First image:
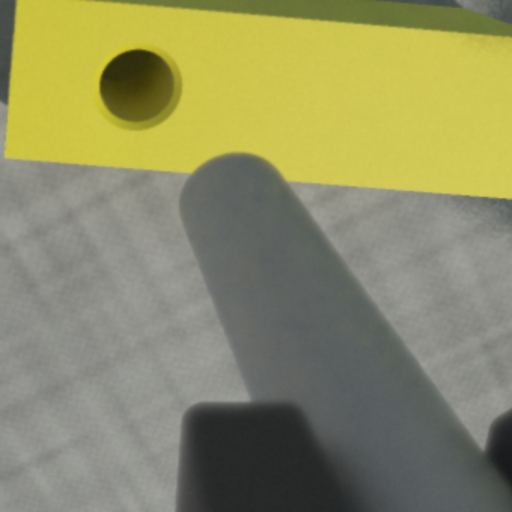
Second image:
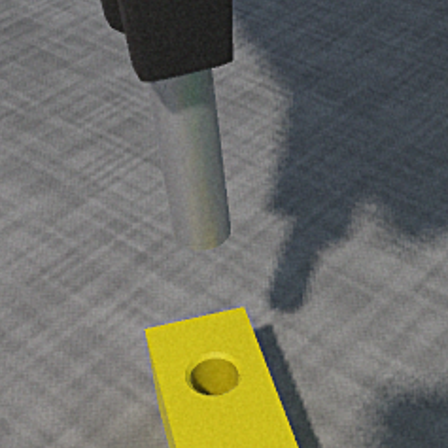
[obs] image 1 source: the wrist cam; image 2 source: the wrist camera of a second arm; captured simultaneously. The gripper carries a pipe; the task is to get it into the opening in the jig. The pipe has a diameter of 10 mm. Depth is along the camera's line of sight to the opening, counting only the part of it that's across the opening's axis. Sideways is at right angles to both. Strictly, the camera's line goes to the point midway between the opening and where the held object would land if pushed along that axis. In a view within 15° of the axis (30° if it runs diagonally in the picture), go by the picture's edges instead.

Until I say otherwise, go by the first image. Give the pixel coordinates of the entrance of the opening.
(137, 87)
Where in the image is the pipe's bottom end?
(233, 203)
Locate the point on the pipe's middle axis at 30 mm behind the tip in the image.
(341, 400)
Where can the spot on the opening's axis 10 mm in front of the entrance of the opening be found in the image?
(147, 107)
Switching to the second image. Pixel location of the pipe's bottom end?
(202, 231)
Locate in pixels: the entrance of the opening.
(214, 373)
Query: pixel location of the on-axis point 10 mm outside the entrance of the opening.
(210, 341)
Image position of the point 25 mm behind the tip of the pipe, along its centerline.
(184, 110)
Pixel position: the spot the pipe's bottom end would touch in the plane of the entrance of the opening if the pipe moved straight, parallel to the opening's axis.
(218, 386)
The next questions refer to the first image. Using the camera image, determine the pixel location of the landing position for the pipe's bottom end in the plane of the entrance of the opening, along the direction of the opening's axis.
(164, 89)
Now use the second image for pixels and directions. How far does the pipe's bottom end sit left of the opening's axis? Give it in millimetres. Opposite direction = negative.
-1
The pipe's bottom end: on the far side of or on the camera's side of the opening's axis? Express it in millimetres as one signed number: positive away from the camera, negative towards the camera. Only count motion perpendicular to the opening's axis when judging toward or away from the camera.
-4
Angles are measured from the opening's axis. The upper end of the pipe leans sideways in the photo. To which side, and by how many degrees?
Left, 2°
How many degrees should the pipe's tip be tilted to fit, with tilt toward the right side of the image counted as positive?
-2°
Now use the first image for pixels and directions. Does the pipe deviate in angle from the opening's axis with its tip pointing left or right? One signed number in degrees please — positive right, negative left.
1
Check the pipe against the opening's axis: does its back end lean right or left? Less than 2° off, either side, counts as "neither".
neither
